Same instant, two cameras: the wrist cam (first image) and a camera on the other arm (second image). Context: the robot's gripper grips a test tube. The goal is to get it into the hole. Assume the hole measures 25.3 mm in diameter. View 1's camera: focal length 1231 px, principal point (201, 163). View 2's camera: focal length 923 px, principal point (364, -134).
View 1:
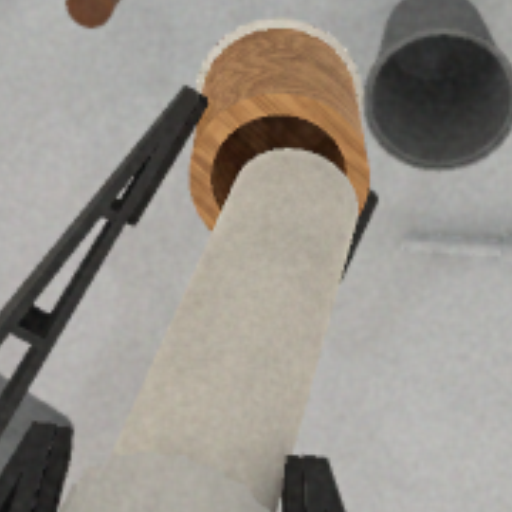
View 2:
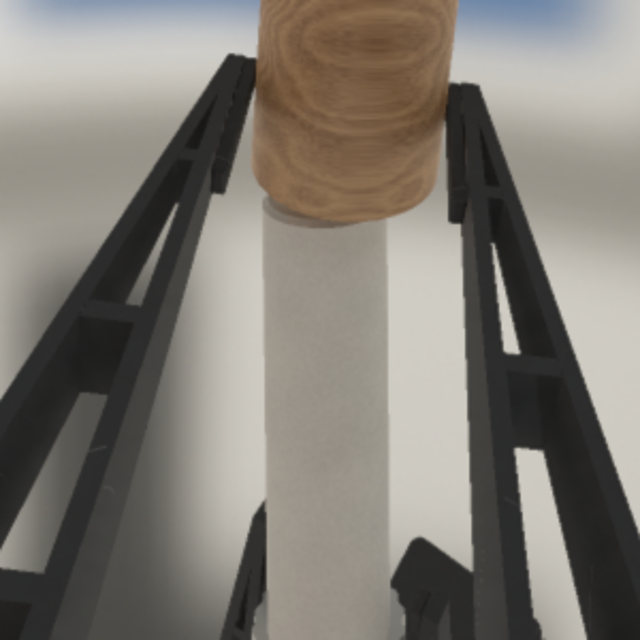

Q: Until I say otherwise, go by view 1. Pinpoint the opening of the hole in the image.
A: (278, 178)
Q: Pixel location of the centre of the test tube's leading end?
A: (295, 201)
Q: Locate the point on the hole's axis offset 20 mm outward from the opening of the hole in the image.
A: (279, 224)
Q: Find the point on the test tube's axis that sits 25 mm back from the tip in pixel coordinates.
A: (266, 281)
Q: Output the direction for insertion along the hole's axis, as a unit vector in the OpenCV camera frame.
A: [0.05, -0.38, 0.92]
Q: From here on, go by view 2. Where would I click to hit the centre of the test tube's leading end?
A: (324, 195)
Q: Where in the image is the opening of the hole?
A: (344, 161)
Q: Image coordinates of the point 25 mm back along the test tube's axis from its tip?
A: (326, 328)
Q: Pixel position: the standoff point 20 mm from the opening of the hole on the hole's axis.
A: (336, 255)
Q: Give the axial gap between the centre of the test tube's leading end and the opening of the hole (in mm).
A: 7.9
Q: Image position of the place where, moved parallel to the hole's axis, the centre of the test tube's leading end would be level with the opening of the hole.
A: (327, 157)
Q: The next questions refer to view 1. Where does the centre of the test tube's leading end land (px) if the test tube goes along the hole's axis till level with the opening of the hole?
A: (295, 184)
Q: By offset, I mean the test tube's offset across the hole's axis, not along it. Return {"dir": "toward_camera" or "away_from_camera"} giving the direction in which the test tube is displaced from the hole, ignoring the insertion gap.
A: {"dir": "away_from_camera"}
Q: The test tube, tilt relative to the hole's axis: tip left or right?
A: right
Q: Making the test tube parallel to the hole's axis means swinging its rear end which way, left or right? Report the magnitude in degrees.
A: 12° right
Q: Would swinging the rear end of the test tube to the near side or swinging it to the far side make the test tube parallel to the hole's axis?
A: near side
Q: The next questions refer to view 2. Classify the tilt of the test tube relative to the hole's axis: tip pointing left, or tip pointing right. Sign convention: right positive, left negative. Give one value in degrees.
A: -5
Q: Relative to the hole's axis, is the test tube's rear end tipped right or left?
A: right
